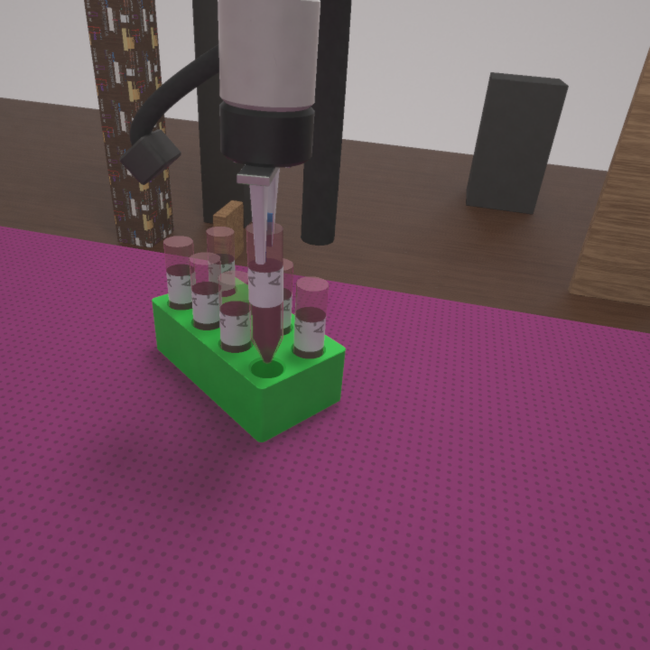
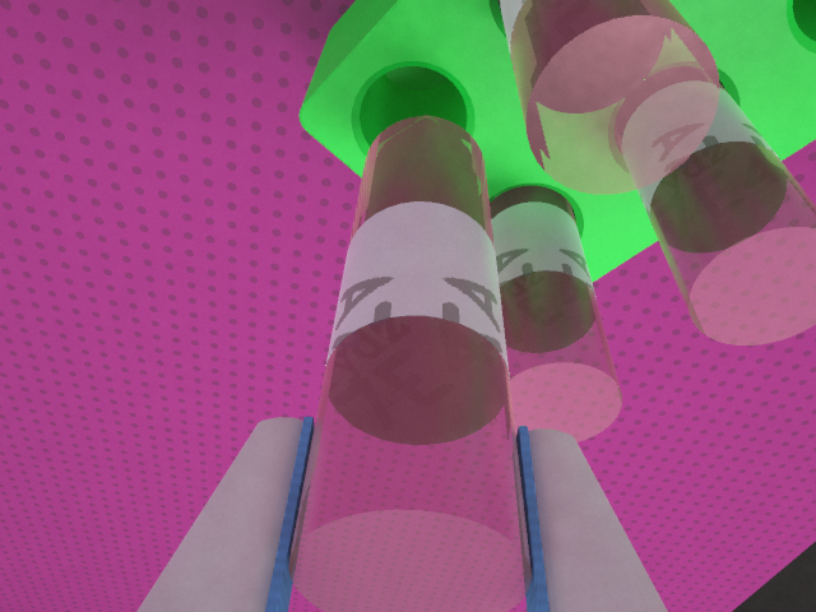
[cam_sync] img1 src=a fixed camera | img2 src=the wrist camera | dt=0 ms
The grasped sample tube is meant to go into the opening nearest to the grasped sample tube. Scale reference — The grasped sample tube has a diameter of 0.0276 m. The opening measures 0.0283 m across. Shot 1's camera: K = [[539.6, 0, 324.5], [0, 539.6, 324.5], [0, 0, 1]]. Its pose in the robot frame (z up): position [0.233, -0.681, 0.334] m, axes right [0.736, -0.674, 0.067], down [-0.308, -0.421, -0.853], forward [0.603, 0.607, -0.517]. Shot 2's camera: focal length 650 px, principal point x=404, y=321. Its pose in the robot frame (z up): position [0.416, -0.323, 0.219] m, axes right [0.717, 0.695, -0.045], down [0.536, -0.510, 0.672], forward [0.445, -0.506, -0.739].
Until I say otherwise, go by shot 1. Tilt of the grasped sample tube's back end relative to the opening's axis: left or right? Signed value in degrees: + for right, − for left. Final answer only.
-2
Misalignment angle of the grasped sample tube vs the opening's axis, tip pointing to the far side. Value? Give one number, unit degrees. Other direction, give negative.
0
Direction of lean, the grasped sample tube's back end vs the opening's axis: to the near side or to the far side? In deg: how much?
0°
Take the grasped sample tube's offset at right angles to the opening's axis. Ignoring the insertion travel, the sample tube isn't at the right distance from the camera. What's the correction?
Bring it closer to the camera.
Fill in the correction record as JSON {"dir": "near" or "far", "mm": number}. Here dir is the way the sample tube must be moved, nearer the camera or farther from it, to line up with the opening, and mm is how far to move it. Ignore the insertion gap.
{"dir": "near", "mm": 3.6}
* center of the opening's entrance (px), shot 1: x=267, y=367
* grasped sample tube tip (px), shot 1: x=267, y=361
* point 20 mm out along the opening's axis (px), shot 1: x=267, y=347
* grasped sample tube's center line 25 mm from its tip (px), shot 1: x=267, y=336
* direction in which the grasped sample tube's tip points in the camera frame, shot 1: [-0.04, 0.86, 0.51]
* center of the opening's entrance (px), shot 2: x=412, y=123
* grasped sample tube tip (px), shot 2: x=426, y=128
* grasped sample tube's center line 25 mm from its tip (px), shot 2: x=424, y=175
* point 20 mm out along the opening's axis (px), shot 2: x=410, y=161
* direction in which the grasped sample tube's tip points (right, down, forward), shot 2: [0.04, -0.65, 0.76]
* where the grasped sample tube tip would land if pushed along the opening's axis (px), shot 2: x=426, y=122
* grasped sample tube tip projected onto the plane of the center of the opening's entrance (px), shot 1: x=267, y=364
